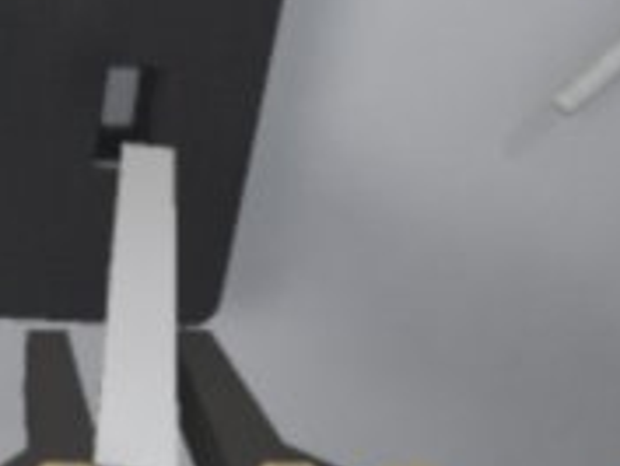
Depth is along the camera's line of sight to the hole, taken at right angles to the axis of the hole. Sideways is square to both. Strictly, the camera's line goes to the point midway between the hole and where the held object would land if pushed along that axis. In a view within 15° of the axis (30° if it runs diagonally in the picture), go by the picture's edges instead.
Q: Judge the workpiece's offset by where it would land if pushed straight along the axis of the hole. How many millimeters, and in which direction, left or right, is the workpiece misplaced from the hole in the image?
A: 3.6 mm, left
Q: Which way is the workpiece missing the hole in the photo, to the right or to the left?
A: It's missing it to the left.
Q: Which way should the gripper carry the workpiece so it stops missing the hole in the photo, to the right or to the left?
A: It should carry it to the right.
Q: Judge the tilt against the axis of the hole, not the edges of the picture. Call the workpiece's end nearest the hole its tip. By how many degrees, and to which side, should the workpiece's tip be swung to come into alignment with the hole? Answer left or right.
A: 11 degrees, left
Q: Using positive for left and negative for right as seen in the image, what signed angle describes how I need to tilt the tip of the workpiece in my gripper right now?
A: 11°
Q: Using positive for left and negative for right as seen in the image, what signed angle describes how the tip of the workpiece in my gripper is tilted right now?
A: -11°
